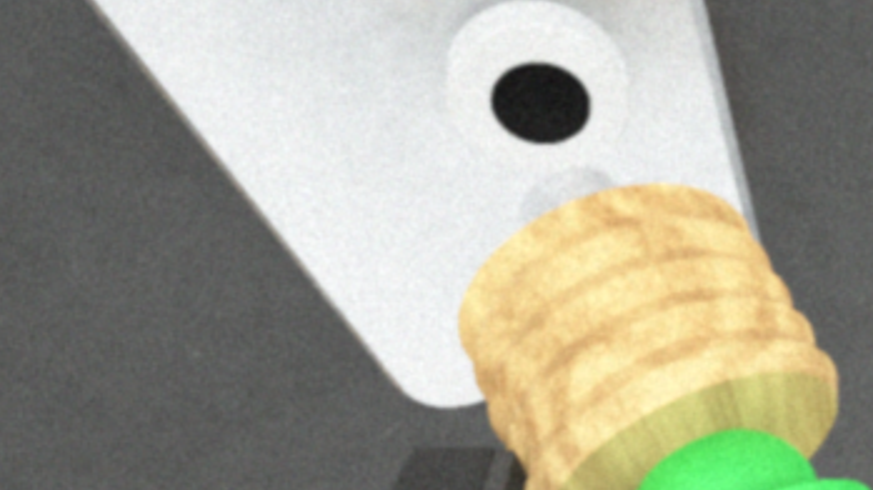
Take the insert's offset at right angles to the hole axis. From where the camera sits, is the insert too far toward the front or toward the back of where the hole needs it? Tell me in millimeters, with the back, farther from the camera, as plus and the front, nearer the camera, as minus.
-1.4 mm

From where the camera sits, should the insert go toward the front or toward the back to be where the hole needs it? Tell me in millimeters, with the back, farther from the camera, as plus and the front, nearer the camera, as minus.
+1.4 mm

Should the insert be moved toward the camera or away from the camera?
away from the camera

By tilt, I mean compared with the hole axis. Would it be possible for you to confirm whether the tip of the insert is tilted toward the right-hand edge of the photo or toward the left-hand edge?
It is tilted toward the left-hand edge.

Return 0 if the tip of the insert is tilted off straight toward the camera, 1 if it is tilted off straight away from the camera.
0

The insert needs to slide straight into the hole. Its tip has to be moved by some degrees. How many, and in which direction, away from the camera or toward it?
7 degrees, away from the camera.

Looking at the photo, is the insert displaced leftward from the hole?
No

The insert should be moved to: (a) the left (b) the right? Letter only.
a

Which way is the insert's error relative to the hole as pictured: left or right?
Right
